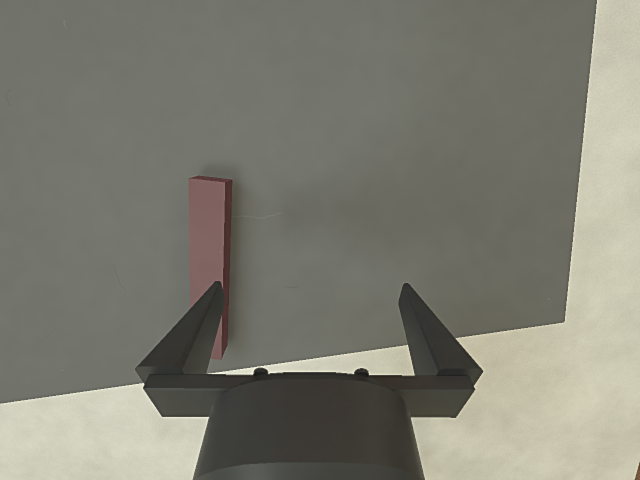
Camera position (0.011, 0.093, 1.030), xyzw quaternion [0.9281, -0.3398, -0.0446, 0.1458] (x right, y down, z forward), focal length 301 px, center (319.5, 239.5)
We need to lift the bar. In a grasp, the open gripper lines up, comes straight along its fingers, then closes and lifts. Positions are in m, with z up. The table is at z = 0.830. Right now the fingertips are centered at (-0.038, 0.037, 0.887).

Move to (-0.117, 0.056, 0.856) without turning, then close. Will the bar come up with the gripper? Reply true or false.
false

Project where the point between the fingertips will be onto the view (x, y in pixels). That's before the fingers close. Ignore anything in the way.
(203, 320)

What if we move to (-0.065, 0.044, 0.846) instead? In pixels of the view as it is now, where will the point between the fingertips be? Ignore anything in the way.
(275, 279)

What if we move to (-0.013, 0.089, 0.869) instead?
(284, 181)

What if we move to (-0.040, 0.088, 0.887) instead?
(241, 223)
